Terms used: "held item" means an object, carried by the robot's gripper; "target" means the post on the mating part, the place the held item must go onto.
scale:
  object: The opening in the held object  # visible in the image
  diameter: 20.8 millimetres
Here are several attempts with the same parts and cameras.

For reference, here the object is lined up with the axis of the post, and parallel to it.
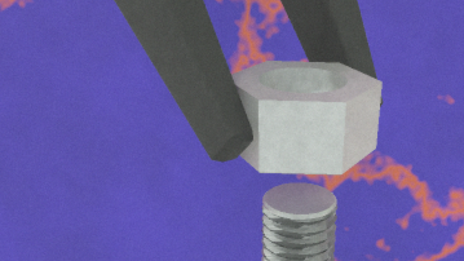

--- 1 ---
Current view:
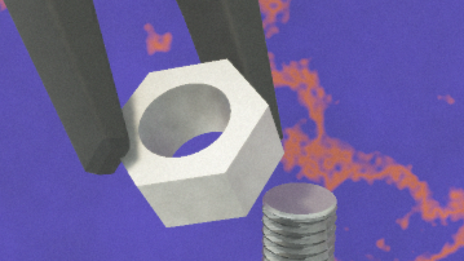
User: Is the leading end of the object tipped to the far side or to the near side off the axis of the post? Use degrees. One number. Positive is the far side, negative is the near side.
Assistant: 28.7

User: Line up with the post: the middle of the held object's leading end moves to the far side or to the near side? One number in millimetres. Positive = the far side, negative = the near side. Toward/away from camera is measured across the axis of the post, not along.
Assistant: 5.7

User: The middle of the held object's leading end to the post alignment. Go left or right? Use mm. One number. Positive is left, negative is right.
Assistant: -22.4

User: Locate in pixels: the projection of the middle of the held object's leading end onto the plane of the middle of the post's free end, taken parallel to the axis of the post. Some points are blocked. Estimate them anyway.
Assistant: (210, 208)

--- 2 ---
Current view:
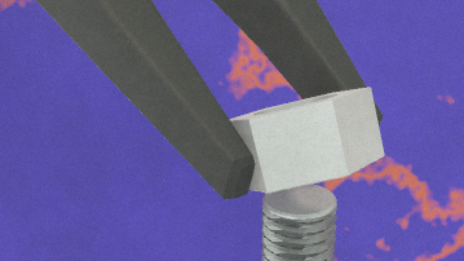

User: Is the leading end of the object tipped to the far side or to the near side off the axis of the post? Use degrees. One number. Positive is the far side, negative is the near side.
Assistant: -15.2

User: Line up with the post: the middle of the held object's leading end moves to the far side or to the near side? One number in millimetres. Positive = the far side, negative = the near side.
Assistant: 2.9

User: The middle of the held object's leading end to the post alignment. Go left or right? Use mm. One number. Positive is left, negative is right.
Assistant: 2.6

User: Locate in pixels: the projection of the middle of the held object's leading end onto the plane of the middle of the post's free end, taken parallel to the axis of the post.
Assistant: (309, 203)
